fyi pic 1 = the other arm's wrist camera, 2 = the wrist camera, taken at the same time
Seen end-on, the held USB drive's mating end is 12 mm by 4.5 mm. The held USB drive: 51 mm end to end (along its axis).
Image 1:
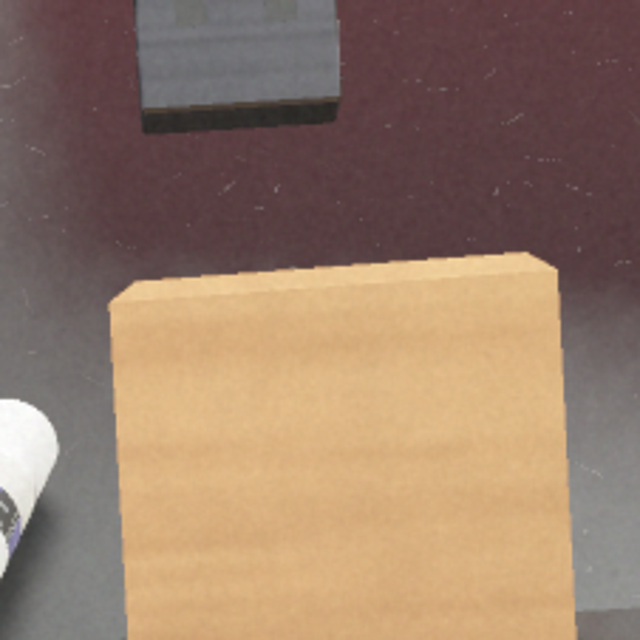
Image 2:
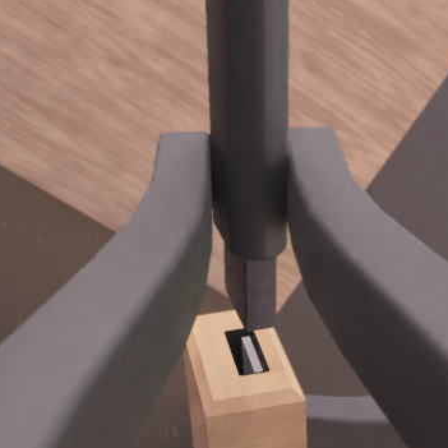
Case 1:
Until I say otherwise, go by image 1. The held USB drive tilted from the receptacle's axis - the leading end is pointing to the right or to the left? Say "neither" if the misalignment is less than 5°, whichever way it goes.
neither
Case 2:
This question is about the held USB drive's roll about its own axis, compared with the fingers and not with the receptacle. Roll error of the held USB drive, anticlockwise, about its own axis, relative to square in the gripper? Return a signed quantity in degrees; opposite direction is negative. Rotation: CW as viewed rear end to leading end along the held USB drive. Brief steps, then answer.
Across its leading end, its midline runs from (141,124) to (339,112)
Square in the fingers, that would run from (144,132) to (338,104)
So it's rolled about 14° anticlockwise
Answer: +14
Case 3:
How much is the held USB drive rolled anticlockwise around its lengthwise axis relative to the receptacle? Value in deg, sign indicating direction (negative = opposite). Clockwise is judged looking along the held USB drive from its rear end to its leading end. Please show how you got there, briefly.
Across its leading end, its midline runs from (141,124) to (339,112)
Matched to the receptacle, that would run from (141,126) to (339,110)
So it's rolled about 3° anticlockwise
Answer: +3
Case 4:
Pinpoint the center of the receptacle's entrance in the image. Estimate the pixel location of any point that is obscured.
(319,288)
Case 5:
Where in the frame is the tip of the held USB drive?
(240,118)
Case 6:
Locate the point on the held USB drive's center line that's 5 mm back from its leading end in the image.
(235,34)
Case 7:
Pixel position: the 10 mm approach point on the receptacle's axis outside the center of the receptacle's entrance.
(310,122)
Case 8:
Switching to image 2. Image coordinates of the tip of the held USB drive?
(249,308)
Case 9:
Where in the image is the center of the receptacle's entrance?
(246,350)
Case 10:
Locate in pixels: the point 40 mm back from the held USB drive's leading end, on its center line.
(246,34)
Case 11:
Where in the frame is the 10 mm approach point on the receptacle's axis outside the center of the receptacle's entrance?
(242,296)
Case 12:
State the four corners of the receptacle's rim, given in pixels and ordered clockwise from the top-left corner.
(223,331), (252,326), (270,371), (239,376)
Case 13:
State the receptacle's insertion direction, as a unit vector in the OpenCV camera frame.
[0.09, 0.88, 0.47]
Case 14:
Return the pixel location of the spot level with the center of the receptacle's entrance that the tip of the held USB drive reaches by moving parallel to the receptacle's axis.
(253,366)
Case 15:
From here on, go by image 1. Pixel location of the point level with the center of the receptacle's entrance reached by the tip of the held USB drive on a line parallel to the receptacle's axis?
(249,293)
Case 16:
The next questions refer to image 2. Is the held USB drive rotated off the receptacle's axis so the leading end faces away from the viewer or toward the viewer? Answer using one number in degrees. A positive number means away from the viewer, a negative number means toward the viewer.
0
